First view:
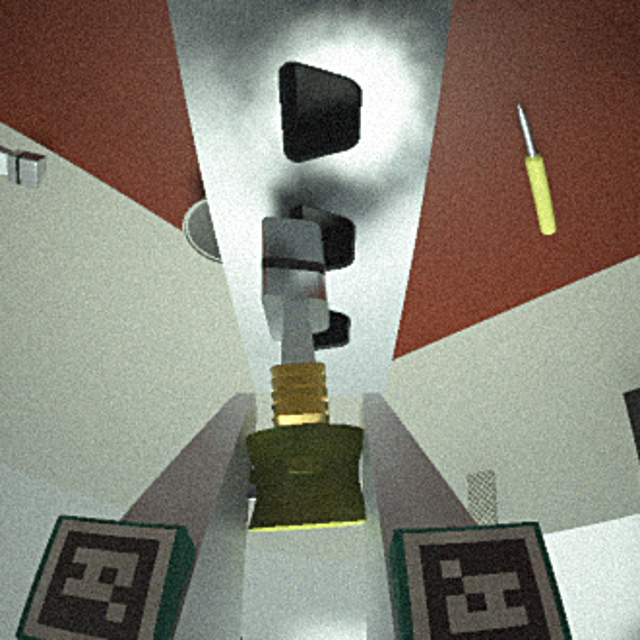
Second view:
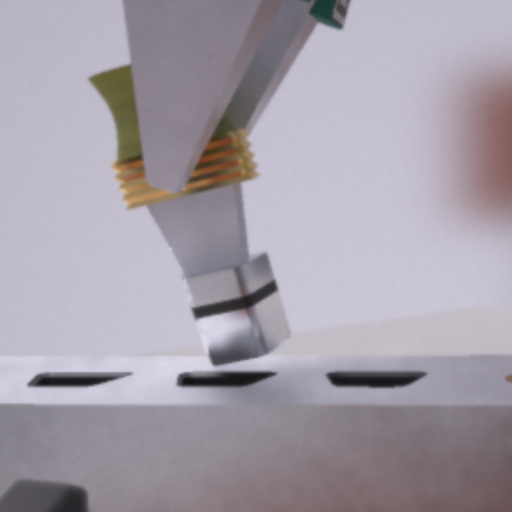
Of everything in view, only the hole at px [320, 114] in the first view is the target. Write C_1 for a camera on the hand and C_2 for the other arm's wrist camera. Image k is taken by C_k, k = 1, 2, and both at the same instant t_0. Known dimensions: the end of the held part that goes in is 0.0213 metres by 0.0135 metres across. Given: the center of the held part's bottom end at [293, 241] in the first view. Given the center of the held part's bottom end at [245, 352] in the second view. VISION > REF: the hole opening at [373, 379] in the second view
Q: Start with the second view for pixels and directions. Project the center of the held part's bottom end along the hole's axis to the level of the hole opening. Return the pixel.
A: [247, 372]
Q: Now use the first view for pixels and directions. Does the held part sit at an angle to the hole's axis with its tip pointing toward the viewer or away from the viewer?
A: Toward
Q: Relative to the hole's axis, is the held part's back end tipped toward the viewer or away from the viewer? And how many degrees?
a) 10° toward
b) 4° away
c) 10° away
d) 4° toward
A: c
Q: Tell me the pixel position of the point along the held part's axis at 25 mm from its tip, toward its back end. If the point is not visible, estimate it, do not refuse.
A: [298, 332]
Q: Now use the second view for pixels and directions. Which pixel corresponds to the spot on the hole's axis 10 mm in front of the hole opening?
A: [372, 336]
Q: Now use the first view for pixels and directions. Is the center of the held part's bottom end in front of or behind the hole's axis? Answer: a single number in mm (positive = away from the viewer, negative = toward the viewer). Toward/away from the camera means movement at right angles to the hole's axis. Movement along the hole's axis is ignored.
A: +32.2
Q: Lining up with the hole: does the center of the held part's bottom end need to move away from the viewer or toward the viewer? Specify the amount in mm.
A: Toward, 32.2 mm
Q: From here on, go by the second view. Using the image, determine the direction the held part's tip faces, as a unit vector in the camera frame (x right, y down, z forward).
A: [0.23, 0.90, 0.36]
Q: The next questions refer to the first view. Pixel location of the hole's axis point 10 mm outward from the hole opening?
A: [316, 134]
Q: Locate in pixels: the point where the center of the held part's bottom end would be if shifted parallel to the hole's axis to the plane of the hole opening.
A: [295, 229]
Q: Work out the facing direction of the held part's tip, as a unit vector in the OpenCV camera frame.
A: [-0.08, -0.95, 0.29]
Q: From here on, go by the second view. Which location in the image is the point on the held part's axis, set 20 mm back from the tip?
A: [219, 272]
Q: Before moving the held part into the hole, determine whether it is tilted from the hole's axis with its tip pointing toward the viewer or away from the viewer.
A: Away
